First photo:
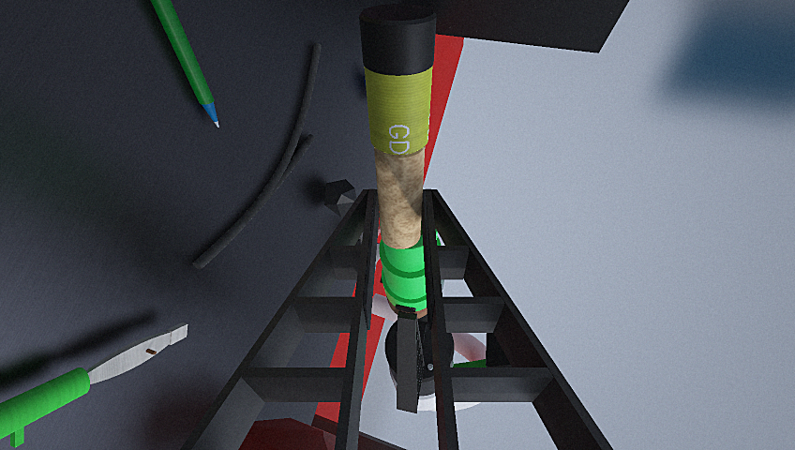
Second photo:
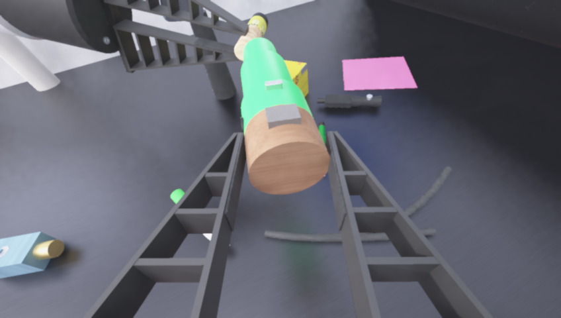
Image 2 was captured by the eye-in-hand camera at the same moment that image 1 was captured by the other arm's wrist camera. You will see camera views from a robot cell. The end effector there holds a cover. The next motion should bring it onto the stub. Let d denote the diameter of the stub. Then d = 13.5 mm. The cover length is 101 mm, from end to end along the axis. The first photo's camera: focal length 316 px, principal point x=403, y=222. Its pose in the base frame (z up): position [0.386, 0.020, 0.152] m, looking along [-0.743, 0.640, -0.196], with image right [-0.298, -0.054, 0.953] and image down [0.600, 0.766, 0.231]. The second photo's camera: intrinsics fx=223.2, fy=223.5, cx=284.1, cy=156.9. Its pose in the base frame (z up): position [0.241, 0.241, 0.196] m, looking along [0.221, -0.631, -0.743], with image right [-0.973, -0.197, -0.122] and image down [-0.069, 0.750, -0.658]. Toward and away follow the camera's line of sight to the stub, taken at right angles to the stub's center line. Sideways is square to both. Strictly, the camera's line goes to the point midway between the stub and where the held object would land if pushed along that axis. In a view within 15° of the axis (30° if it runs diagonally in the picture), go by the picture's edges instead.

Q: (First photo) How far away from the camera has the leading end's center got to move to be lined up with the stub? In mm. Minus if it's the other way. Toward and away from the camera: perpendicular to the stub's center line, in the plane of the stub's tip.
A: -12.0

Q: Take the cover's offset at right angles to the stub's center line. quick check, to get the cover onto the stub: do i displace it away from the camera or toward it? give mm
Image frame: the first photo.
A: toward the camera, 12.0 mm

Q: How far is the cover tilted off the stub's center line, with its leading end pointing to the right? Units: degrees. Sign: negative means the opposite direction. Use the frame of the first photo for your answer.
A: -2

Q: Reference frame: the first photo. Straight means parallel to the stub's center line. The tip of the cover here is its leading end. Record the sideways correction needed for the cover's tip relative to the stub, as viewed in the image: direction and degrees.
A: Right, 2°

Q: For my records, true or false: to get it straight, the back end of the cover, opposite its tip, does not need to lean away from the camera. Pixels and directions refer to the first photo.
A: True

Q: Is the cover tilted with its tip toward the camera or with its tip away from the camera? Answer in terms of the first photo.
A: It's tilted 17° with its tip toward the camera.

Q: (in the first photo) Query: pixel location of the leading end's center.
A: x=409, y=221

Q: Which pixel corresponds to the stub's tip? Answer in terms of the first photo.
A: x=400, y=235

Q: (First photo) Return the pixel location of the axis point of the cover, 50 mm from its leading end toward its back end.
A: x=410, y=267

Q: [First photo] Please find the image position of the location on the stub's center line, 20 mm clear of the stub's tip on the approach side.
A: x=401, y=271

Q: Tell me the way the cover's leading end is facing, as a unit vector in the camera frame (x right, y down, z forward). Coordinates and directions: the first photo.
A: [-0.03, -0.47, -0.88]

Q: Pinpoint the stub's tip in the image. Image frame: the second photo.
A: x=243, y=52

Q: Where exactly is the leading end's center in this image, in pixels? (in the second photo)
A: x=259, y=55

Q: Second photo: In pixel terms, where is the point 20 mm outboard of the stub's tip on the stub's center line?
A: x=236, y=65

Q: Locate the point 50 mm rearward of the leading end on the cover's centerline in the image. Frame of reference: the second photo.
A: x=270, y=97

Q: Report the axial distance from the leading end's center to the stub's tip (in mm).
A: 5.2 mm

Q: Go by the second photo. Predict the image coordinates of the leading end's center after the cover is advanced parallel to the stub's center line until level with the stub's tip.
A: x=260, y=52

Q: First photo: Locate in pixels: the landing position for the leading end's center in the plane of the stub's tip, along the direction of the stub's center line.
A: x=409, y=211

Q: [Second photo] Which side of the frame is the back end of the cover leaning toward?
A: Right
